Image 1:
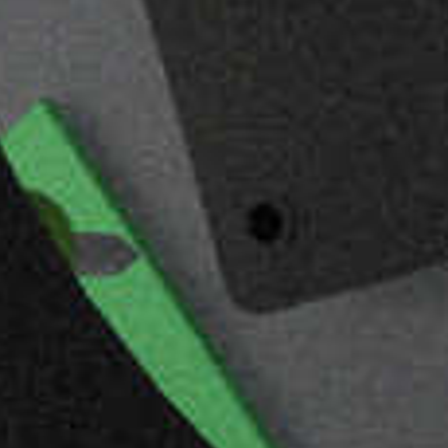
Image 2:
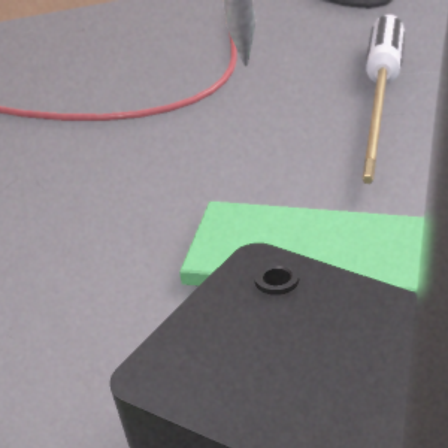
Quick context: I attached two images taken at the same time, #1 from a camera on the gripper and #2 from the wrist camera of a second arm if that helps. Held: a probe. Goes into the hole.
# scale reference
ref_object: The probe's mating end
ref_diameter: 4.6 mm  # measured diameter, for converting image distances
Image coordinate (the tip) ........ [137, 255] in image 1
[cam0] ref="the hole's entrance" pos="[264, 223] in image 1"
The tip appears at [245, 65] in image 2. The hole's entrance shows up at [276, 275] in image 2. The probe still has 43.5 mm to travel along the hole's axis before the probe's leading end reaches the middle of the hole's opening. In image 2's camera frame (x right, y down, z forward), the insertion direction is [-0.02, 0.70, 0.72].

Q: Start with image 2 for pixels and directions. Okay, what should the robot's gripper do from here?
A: Swing the probe's rear end 7 deg away from the viewer, pivoting on its tip. Move the probe 2.6 mm to the right and 0.5 mm toward the viewer. Then push it straight in.
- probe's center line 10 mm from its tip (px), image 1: [101, 254]
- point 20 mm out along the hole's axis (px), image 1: [209, 229]
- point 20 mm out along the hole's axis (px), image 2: [270, 191]
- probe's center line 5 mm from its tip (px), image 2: [242, 35]
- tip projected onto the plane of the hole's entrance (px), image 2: [263, 274]
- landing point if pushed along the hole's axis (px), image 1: [274, 237]
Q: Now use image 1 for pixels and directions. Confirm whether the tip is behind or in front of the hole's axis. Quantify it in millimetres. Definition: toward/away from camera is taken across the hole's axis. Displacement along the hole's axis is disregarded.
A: 1.4 mm in front
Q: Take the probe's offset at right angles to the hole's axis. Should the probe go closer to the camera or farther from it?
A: Farther
